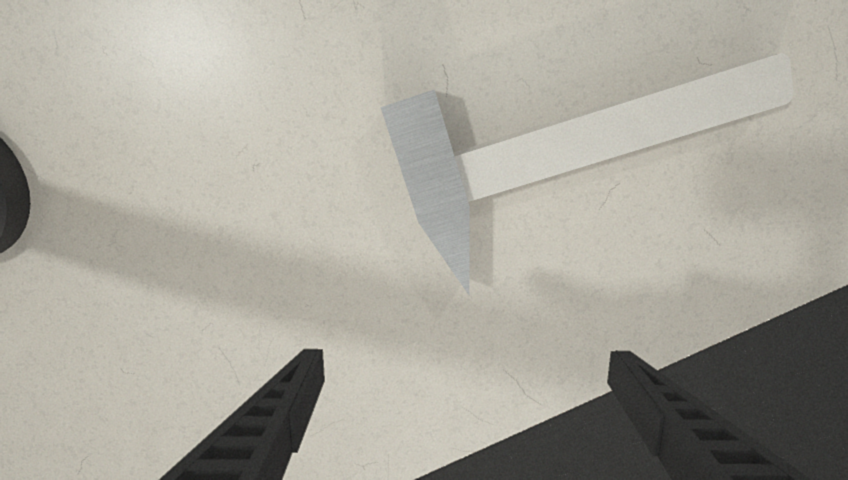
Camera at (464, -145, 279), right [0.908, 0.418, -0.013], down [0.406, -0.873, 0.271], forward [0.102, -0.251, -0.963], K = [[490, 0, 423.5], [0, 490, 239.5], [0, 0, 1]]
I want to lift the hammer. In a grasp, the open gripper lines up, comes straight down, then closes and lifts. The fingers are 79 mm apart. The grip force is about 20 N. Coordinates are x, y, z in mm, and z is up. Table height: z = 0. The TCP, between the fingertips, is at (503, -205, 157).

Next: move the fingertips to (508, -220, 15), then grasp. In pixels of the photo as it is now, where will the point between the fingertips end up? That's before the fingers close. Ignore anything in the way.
(443, 260)

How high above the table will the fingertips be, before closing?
15 mm

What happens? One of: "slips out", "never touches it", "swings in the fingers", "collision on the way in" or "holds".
swings in the fingers

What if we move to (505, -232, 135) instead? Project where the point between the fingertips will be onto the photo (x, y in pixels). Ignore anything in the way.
(431, 399)

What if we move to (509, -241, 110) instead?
(431, 384)

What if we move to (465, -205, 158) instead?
(336, 312)

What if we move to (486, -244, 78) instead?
(382, 330)
